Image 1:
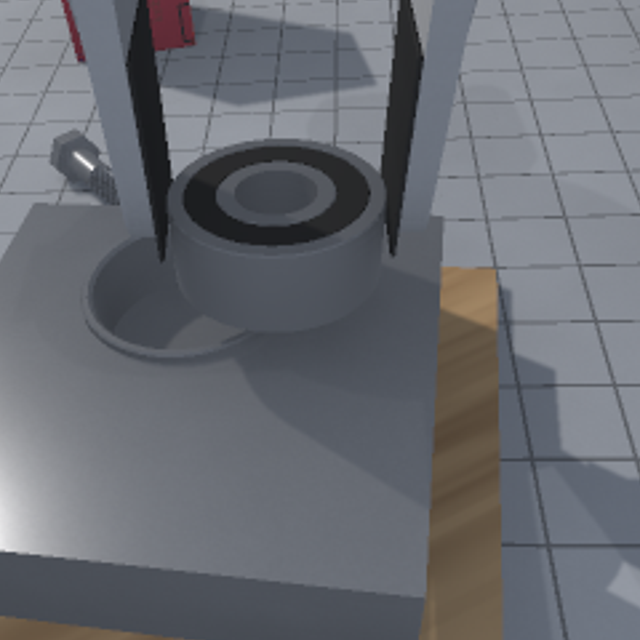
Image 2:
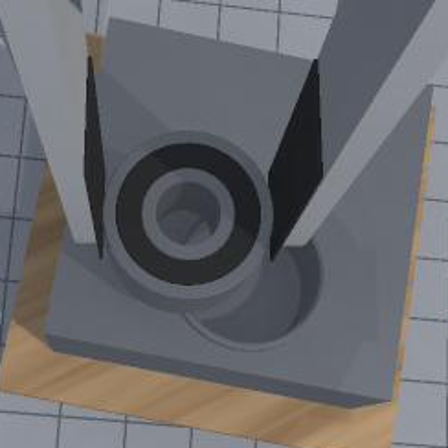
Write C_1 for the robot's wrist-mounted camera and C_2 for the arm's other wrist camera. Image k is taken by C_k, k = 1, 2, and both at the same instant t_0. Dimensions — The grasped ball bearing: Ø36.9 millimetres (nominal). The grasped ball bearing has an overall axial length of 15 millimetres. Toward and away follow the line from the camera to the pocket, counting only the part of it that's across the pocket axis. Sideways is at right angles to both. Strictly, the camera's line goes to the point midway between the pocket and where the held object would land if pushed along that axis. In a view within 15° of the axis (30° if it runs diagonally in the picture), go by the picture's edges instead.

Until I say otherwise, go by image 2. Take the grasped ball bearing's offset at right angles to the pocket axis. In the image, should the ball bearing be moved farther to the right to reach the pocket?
Yes

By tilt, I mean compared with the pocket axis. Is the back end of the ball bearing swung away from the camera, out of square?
No

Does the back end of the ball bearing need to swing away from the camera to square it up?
Yes

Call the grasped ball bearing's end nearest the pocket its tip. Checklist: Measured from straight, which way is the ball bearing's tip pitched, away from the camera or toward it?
The tip is pitched 3° away from the camera.
